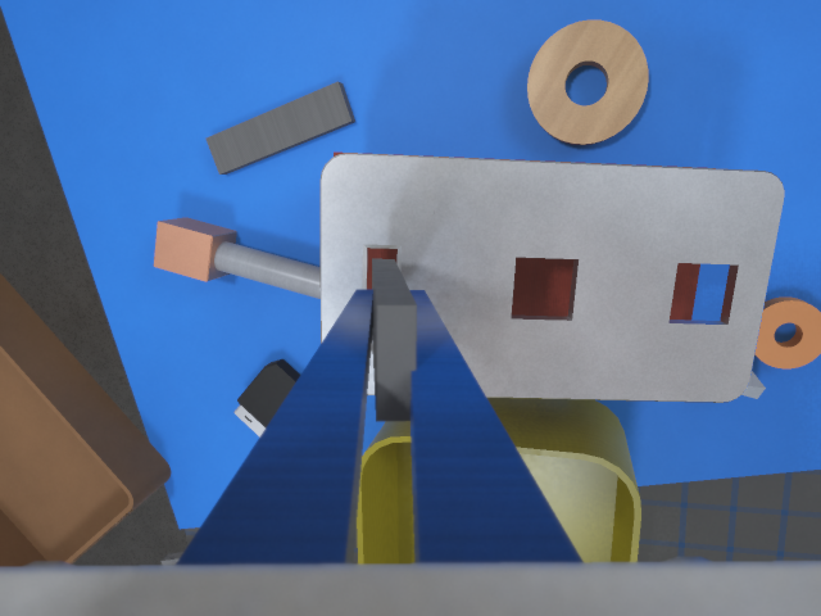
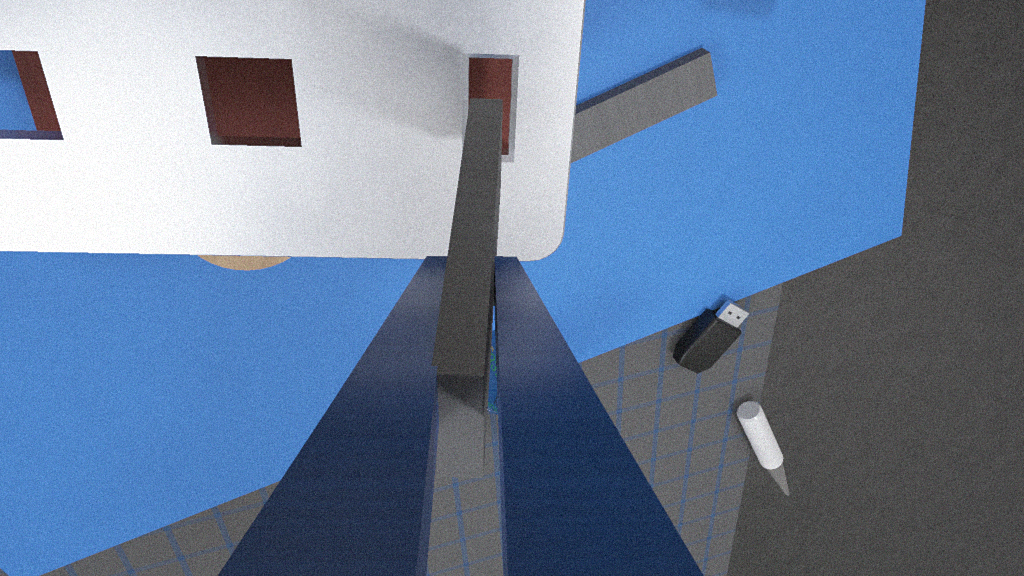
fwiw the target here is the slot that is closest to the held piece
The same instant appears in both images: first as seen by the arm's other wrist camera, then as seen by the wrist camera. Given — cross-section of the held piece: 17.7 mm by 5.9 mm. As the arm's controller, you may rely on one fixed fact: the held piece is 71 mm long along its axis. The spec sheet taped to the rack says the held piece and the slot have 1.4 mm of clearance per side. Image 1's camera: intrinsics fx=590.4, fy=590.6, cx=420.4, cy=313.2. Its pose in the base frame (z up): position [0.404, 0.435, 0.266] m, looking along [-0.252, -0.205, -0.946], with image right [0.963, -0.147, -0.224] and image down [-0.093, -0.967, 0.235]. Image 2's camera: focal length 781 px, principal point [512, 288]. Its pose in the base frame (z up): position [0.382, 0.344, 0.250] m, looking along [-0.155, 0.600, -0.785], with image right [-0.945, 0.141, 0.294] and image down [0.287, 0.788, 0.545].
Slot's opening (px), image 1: [381, 284]
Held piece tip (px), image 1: [382, 292]
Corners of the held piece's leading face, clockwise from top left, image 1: [371, 258], [394, 258], [393, 324], [371, 324]
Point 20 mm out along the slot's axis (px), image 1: [379, 300]
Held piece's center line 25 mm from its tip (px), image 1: [385, 309]
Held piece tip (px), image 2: [486, 142]
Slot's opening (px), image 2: [489, 110]
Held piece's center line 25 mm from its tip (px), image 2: [479, 214]
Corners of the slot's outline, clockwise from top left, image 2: [468, 59], [513, 60], [508, 157], [467, 156]
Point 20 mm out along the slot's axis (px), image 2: [490, 151]
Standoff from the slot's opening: 14.2 mm
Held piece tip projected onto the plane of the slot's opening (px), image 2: [485, 114]
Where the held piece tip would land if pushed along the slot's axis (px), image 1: [383, 281]

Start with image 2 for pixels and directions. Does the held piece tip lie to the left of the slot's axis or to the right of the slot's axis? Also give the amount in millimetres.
0.7 mm left

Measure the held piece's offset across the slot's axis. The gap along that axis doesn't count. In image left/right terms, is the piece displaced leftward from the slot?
Yes

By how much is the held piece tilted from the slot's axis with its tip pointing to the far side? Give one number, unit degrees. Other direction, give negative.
-3.9

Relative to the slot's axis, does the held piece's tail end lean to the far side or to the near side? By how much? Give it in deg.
3.9° to the far side

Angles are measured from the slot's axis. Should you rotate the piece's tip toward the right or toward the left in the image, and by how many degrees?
Toward the left, 2.9°

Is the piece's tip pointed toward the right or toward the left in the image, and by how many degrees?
Toward the right, 2.9°

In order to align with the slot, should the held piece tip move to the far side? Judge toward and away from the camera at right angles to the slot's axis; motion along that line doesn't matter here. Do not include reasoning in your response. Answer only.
No

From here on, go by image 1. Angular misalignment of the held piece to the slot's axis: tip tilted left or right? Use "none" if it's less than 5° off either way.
none

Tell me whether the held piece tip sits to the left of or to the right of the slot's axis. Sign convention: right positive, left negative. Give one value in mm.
+0.7
